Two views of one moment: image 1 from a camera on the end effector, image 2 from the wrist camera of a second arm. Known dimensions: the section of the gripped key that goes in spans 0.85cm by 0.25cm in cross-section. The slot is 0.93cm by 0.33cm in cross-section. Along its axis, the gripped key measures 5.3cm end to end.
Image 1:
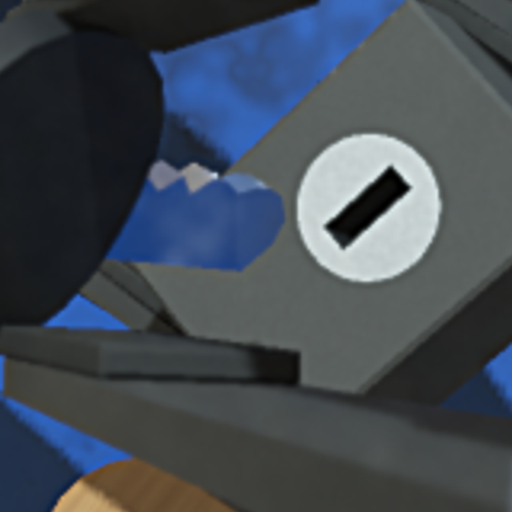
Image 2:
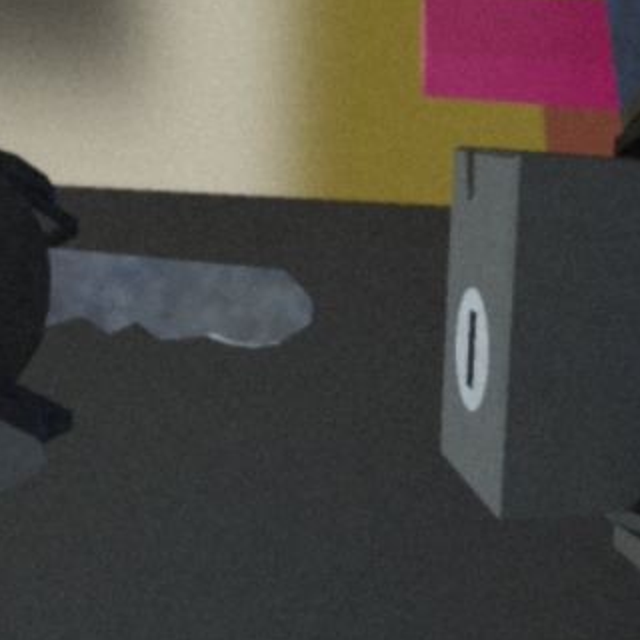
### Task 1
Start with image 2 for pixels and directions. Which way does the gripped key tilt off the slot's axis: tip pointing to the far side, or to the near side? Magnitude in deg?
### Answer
far side, 7°
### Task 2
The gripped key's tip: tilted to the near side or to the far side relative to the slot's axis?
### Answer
far side
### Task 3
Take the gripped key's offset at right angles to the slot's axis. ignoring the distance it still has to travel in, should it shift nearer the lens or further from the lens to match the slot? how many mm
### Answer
further from the lens, 1.0 mm
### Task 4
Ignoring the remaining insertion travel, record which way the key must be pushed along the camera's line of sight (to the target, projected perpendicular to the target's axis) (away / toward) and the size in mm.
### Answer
Away, 1.0 mm
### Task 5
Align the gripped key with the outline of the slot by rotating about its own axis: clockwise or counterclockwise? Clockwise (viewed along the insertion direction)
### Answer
clockwise
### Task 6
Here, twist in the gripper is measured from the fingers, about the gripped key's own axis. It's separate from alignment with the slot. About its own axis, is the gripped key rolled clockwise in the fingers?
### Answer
yes
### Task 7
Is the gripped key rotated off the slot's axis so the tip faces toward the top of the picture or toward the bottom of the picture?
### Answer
down
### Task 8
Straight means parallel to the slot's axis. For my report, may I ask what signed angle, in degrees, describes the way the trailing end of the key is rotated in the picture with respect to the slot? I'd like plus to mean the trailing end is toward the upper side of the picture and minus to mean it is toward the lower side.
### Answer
+4°
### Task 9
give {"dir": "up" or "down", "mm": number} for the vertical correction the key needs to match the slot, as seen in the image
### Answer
{"dir": "down", "mm": 4.0}
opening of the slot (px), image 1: (367, 207)
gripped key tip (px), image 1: (268, 225)
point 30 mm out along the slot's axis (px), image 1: (258, 189)
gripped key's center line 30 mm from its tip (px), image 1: (85, 200)
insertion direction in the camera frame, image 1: [0.46, 0.02, 0.89]
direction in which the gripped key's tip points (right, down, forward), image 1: [0.57, 0.04, 0.82]
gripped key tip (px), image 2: (308, 312)
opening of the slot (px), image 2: (471, 349)
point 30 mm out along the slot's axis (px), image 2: (201, 348)
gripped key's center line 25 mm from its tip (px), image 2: (59, 293)
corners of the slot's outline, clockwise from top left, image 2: (470, 308), (477, 312), (473, 390), (466, 384)
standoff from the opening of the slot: 18.8 mm
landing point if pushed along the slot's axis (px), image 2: (473, 314)
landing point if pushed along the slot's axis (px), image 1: (335, 233)
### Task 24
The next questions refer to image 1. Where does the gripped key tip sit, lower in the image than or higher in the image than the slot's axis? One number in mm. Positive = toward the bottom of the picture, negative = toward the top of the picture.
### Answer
+3.0
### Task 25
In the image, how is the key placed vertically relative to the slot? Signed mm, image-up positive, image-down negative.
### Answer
-3.0 mm
